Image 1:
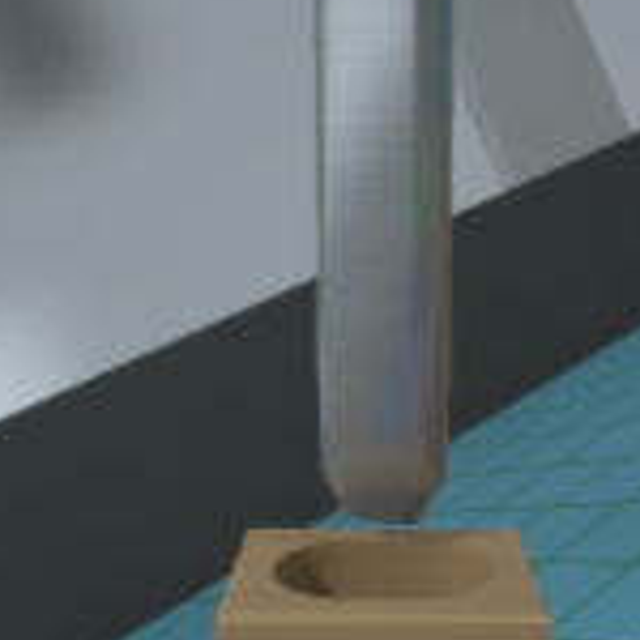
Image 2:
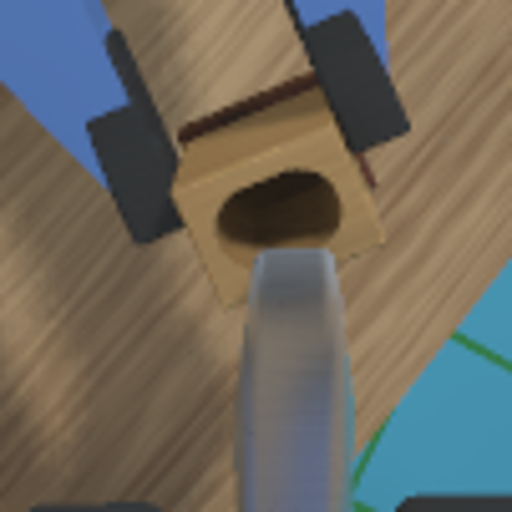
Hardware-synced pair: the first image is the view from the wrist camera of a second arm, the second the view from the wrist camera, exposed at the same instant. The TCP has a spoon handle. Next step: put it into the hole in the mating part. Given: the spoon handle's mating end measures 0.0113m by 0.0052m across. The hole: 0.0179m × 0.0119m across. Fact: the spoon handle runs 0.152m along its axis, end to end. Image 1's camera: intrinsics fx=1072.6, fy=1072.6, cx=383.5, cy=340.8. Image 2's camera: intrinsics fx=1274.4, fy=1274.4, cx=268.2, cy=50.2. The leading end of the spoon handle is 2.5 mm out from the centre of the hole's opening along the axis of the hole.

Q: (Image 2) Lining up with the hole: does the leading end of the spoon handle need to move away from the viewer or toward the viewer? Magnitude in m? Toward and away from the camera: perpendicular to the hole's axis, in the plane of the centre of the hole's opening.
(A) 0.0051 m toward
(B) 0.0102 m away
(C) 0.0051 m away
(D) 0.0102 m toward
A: A
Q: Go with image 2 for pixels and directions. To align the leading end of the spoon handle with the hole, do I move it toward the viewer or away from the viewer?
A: Toward
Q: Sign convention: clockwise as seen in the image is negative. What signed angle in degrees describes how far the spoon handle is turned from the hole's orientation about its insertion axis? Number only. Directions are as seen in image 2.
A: -22.0
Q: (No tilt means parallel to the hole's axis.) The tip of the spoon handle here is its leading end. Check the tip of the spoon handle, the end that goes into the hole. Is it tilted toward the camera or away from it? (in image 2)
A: Away from it
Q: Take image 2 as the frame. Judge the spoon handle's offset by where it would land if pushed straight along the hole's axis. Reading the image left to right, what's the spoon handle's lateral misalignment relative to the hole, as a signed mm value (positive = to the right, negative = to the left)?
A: +2.0 mm
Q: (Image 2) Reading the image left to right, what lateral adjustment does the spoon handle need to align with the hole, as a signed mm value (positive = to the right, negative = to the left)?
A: -2.0 mm
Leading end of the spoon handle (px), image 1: (383, 515)
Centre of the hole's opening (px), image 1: (384, 568)
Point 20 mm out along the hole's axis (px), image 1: (384, 324)
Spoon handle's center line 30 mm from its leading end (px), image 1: (383, 160)
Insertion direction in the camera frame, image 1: [0.00, 0.98, 0.18]
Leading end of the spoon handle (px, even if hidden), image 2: (294, 259)
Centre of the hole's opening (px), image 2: (278, 219)
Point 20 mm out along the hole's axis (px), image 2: (279, 261)
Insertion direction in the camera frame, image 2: [0.00, -0.12, 0.99]
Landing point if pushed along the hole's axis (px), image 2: (294, 254)
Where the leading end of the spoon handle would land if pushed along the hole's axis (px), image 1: (383, 543)
